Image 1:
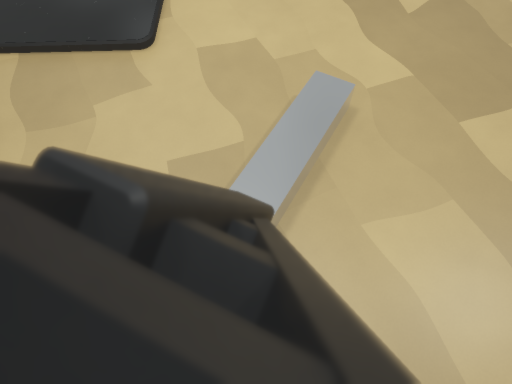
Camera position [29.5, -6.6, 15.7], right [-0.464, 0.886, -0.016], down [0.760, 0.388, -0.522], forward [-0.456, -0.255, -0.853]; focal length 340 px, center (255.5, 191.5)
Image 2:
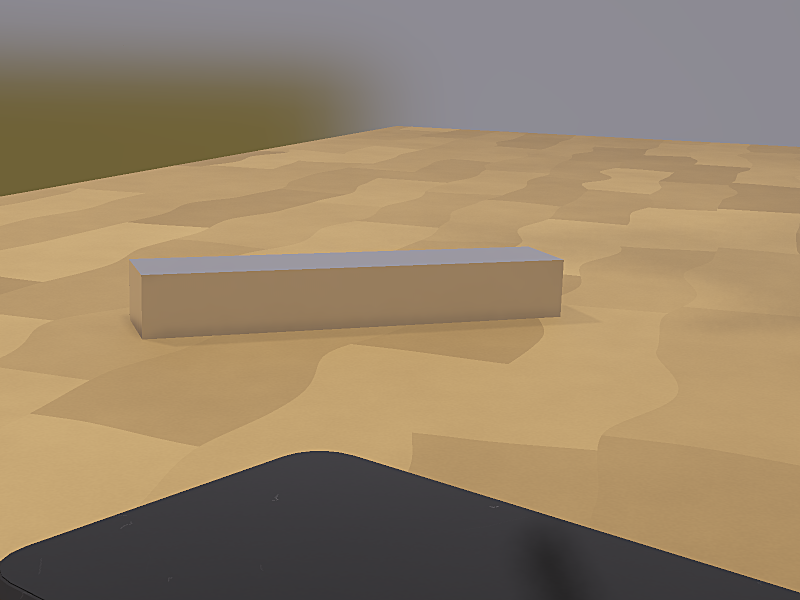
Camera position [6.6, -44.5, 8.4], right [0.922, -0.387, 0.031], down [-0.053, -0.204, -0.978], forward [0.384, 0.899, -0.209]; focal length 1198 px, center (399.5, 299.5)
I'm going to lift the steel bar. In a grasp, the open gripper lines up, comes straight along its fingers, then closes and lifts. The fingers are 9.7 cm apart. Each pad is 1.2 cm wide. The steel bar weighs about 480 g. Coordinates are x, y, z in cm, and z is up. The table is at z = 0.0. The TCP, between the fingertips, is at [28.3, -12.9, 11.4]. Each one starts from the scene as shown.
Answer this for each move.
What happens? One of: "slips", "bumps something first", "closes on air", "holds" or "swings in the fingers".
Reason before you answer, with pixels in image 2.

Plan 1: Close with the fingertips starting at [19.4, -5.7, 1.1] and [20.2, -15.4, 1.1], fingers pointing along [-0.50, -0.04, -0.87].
Open fingertips: [301, 258] and [440, 317]
Their height above the table: 1.1 cm
Way in: clear.
The fingers overlap it by 1.3 cm from their tips.
Width at the pads: 2.7 cm
Once gripped, the pads press on it head-on.
Weight: about 480 g
Center of mass: [352, 288]
The pads can hold that.
Answer: holds

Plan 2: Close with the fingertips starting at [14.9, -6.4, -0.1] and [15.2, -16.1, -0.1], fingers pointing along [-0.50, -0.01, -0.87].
Open fingertips: [175, 300] and [269, 378]
Their height above the table: -0.1 cm
Way in: a finger hits the table at [307, 379].
Answer: bumps something first

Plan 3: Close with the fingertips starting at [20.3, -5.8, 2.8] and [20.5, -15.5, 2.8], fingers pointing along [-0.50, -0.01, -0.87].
Open fingertips: [327, 207] and [452, 255]
Their height above the table: 2.8 cm
Way in: clear.
Between the pads: nothing. They close 0.7 cm short of it.
Answer: closes on air

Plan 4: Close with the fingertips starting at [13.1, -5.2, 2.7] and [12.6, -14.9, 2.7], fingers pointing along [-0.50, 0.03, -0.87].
Open fingertips: [112, 213] and [156, 268]
Their height above the table: 2.7 cm
Way in: clear.
Between the pads: nothing. They close 0.6 cm short of it.
Answer: closes on air
